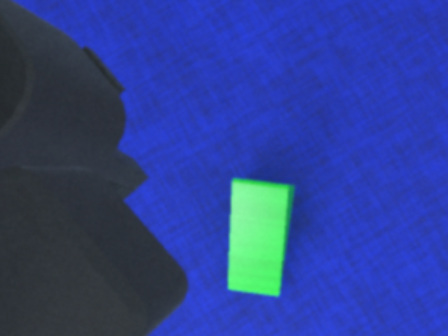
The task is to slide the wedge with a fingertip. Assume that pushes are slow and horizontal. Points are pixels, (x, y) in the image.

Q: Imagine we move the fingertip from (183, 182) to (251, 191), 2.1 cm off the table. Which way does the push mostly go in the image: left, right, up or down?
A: right

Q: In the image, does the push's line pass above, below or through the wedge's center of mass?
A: Above it

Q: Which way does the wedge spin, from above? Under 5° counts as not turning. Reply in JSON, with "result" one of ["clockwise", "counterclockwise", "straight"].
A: {"result": "clockwise"}
